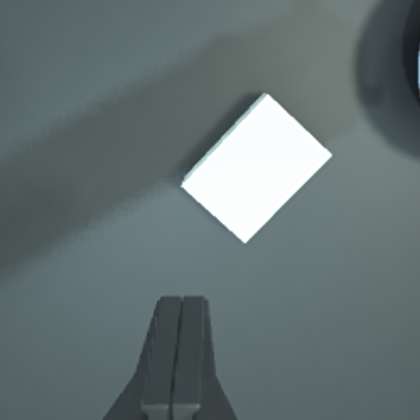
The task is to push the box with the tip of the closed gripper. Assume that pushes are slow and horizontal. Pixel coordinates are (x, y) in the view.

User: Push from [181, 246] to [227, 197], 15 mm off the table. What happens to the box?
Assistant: It slides along with almost no turn.
